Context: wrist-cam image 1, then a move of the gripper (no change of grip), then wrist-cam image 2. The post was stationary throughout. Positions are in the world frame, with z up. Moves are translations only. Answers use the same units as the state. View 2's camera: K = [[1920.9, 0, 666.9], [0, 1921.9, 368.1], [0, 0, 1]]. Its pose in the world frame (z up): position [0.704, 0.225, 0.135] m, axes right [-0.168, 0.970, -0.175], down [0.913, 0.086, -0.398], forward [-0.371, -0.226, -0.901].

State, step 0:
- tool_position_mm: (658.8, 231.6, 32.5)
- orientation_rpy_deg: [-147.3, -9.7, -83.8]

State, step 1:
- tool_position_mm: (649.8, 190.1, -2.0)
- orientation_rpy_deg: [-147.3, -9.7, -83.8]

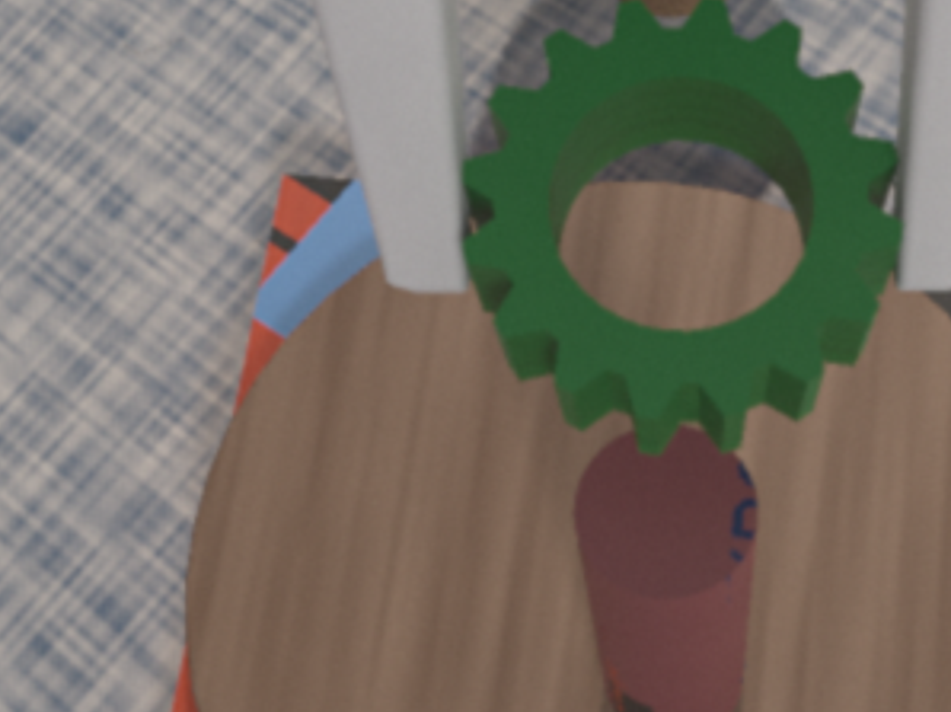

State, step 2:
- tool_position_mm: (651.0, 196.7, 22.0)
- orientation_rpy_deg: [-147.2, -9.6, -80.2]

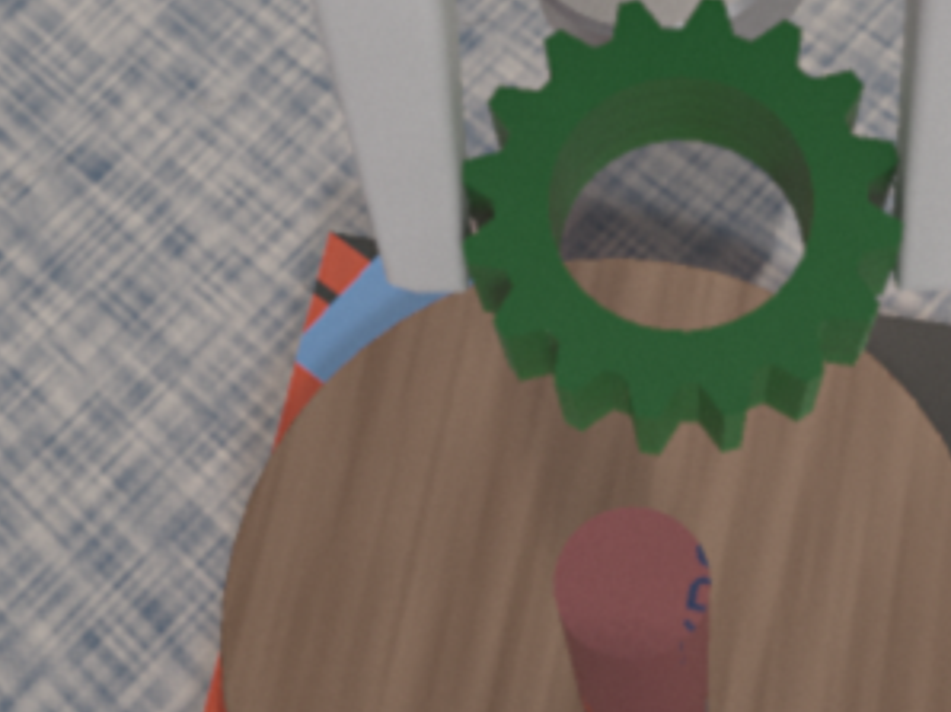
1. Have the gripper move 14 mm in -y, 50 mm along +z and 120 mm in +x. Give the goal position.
(771.0, 182.7, 72.0)

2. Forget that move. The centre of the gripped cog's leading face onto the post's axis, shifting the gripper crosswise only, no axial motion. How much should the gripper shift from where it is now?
(14.3, -1.9, 0.3)
